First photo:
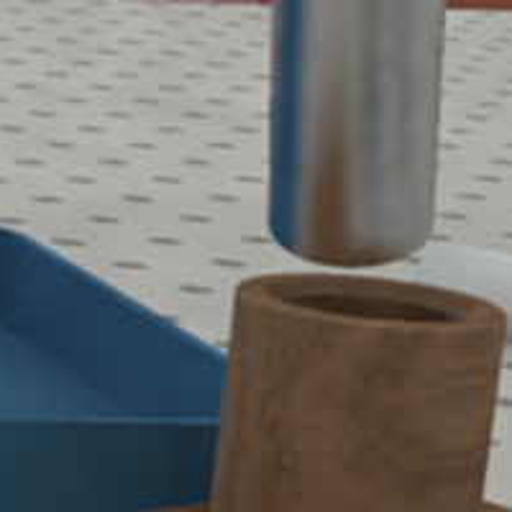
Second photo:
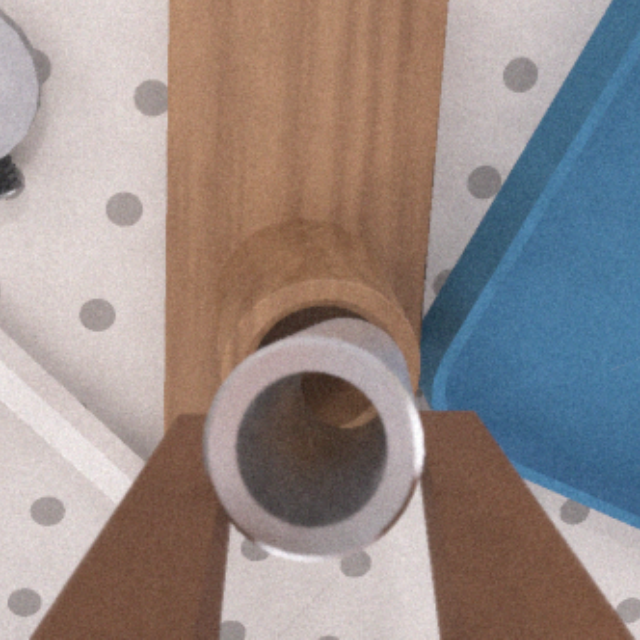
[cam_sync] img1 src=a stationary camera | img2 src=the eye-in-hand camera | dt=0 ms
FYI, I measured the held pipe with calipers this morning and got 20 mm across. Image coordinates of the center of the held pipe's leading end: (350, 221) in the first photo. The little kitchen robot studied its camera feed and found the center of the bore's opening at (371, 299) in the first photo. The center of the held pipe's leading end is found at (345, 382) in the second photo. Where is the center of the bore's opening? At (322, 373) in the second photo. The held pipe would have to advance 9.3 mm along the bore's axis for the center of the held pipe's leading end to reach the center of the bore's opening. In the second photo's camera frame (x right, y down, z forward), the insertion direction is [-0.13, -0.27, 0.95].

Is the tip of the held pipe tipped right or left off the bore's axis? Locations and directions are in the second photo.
Right

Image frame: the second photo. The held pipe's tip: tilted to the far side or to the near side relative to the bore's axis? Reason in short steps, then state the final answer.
Tip at (345, 382)
50 mm back along its center line: (324, 422)
If it were straight, that would be at (414, 591)
The difference has a component of 163.2 px to the near side
At about 7.87 px/mm, that's 163.2 / 7.87 = 20.7 mm
Its tail end leans asin(20.7 / 50) = 24° that way, so its tip points to the far side
Answer: Far side

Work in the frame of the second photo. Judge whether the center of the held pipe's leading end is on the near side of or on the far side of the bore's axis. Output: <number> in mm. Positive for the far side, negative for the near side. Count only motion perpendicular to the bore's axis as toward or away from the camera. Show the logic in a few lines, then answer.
The second photo: tip at (345, 382), bore at (322, 373)
The first photo: tip at (350, 221), bore at (371, 299)
Let g be the gap along the axis, d the offset away from the second photo's camera, and s the offset to the right in the second photo
s ≈ 3.1 mm
In the second photo it looks 2.3 mm out along the axis: 0.46 g + 0.89 d - 0.02 s = 2.3
In the first photo it looks 9.0 mm out along the axis: 0.98 g + 0.16 d + 0.06 s = 9.0
Solving: g = 9.3 mm, d = -2.2 mm
Answer: -2.2
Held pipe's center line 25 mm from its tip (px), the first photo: (357, 38)
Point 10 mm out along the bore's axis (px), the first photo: (381, 217)
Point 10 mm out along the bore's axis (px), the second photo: (330, 402)
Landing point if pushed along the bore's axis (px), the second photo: (336, 356)
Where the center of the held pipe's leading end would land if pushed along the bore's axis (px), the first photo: (341, 297)

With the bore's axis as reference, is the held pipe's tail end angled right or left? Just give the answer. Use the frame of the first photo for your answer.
Left
